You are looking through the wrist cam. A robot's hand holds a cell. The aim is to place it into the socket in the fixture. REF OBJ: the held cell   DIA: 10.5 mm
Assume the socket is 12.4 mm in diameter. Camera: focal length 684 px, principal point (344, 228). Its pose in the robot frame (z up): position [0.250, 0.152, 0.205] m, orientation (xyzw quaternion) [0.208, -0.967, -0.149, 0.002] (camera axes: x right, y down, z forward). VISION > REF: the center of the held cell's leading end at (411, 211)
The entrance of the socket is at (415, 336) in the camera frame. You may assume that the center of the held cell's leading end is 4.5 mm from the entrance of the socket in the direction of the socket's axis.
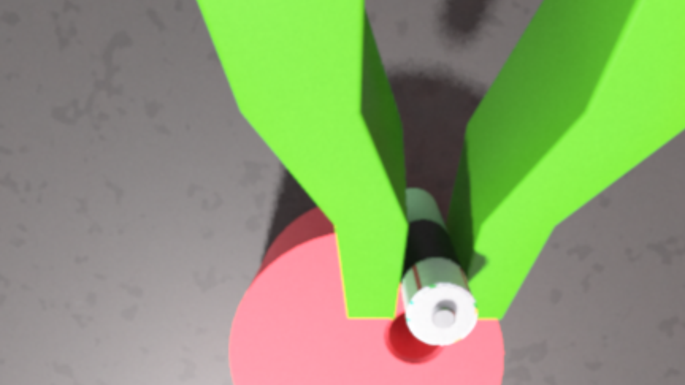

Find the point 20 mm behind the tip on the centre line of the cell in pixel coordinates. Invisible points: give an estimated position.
(423, 250)
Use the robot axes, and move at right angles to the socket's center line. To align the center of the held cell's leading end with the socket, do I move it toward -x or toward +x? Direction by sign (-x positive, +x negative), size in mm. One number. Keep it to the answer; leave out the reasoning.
+14.1
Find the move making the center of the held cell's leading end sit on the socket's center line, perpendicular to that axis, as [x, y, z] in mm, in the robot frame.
[-14.1, 27.3, 0.0]
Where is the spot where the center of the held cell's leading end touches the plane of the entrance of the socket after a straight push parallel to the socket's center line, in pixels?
(411, 206)
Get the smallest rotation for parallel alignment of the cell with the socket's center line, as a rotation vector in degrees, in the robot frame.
[3, 6, 0]
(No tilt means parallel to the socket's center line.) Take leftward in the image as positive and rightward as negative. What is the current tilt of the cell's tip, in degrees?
3°
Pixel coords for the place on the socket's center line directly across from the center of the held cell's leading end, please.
(416, 345)
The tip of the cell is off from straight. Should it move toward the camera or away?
away
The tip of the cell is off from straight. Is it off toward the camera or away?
toward
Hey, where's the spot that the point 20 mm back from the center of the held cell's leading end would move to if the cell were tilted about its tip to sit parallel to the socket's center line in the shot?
(415, 241)
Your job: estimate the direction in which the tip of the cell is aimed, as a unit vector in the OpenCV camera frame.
[-0.01, -0.37, 0.93]
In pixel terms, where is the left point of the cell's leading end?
(387, 214)
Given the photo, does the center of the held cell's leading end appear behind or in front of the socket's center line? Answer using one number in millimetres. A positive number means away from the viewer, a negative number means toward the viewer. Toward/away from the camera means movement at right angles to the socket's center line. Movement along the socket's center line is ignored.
-30.6
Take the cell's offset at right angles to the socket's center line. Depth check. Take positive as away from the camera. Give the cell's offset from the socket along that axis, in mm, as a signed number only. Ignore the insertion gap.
-30.6
